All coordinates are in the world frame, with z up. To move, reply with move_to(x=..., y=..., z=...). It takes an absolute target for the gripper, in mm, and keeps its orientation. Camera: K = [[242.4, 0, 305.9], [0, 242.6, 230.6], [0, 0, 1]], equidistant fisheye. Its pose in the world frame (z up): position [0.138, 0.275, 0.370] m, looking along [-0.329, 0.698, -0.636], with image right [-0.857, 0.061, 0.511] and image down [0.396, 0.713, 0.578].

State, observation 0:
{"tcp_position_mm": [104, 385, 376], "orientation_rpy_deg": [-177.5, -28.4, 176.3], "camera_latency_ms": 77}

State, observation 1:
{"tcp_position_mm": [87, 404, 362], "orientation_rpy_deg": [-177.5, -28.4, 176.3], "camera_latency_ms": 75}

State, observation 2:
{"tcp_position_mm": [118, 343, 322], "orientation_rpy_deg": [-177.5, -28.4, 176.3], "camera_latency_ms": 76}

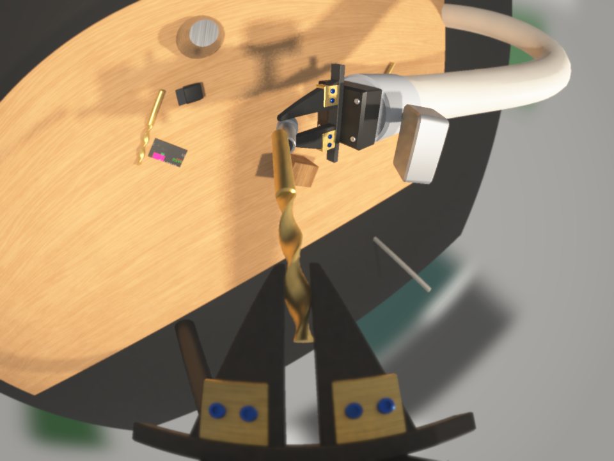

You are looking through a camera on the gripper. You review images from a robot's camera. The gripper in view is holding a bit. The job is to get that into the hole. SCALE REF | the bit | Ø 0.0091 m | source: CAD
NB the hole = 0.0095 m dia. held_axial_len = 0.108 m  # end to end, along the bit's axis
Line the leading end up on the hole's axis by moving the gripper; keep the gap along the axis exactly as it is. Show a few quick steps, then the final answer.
Now at [118, 343, 322]
Move by [-2, 10, 1]
x: 118 - 2 = 116
y: 343 + 10 = 353
z: 322 + 1 = 323
=> move_to(x=116, y=353, z=323)
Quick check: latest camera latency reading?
76 ms
